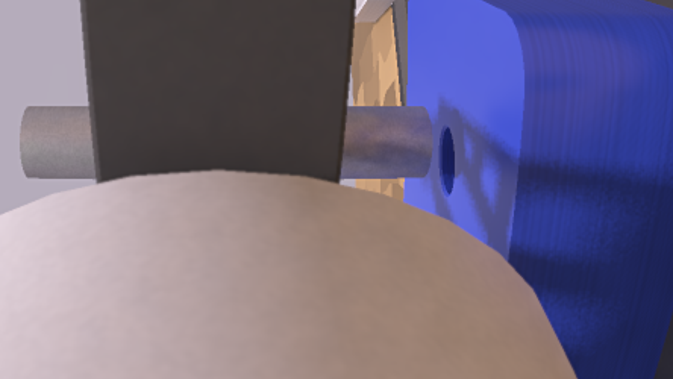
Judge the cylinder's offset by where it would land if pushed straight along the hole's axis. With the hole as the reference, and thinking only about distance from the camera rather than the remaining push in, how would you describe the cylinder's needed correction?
Further from the camera
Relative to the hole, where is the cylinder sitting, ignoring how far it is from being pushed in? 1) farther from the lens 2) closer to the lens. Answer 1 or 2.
2
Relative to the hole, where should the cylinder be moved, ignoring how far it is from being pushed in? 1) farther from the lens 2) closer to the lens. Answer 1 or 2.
1
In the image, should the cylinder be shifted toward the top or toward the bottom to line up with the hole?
Toward the bottom
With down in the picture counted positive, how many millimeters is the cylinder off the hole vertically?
-3.9 mm
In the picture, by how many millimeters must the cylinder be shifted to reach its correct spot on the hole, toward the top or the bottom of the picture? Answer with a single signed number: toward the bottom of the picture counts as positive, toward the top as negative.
+3.9 mm
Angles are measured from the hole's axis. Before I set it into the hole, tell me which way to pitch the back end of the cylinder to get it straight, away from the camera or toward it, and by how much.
Away from the camera by 6°
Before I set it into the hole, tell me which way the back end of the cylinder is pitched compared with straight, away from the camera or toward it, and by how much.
Toward the camera by 6°
